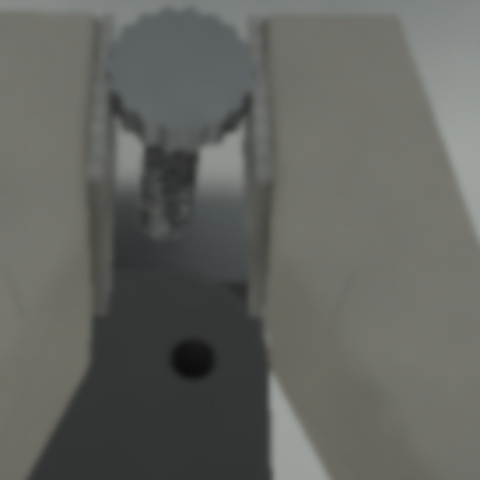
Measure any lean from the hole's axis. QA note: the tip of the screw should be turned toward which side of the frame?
Right
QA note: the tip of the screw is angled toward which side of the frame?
Left
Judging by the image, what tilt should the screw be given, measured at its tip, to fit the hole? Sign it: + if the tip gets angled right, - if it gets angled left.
2.2°
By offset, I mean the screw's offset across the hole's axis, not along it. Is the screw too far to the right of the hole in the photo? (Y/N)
N
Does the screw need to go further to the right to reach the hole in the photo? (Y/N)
Y
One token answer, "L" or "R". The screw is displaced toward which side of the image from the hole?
L
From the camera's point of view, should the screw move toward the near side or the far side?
Toward the far side.
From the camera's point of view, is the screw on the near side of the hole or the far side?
The near side.
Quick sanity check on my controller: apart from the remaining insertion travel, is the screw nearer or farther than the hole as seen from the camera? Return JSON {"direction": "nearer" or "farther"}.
{"direction": "nearer"}
